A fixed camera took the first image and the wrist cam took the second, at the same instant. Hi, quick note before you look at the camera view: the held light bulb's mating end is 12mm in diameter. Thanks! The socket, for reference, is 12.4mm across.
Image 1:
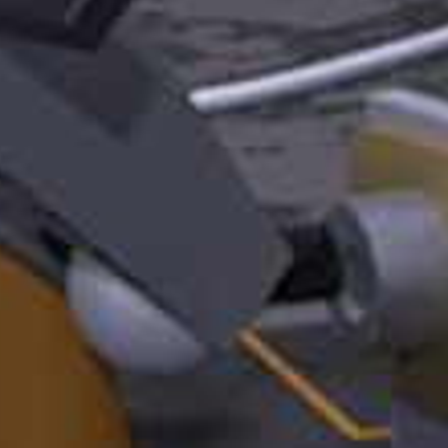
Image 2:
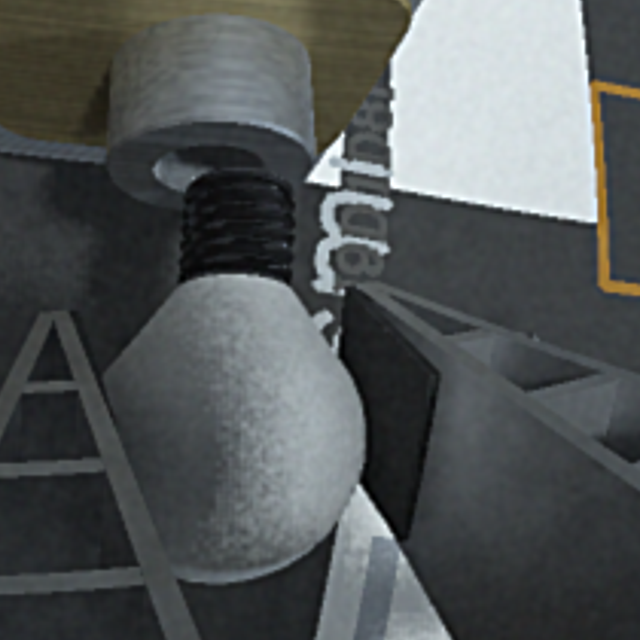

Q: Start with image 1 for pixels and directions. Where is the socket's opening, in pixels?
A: (348, 278)

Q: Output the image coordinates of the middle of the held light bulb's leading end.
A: (329, 260)

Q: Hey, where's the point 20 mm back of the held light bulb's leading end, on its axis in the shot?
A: (205, 277)

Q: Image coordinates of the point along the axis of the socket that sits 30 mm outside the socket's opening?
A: (166, 308)

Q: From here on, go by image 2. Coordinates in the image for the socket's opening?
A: (210, 170)

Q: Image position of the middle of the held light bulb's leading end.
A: (239, 190)

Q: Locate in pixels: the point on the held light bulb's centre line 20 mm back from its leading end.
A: (228, 371)

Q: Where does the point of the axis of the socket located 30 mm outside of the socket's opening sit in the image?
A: (200, 438)

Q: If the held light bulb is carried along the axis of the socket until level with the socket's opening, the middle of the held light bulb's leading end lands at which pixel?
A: (239, 157)

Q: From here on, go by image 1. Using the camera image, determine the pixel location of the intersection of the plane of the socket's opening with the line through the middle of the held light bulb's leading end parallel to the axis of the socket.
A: (353, 256)

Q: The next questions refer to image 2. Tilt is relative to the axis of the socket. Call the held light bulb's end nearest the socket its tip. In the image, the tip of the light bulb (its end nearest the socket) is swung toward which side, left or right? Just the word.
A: right

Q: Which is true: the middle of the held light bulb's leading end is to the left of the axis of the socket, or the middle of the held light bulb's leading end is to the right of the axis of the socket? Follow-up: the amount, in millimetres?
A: Right, 3.2 mm

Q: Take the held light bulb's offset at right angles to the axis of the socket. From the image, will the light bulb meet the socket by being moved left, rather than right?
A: Yes

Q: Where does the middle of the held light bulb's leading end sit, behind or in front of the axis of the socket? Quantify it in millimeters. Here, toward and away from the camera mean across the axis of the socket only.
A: In front, 3.1 mm

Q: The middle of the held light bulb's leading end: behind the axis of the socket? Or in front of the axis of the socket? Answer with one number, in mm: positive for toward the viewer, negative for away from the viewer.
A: 3.1

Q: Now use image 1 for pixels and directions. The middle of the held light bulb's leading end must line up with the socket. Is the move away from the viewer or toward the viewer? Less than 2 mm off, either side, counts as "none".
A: Away
